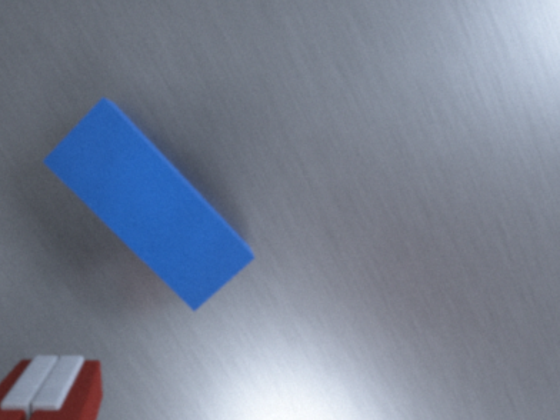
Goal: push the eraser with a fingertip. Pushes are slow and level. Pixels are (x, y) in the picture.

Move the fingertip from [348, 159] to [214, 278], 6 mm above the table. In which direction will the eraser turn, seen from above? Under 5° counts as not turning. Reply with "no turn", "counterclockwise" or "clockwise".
clockwise
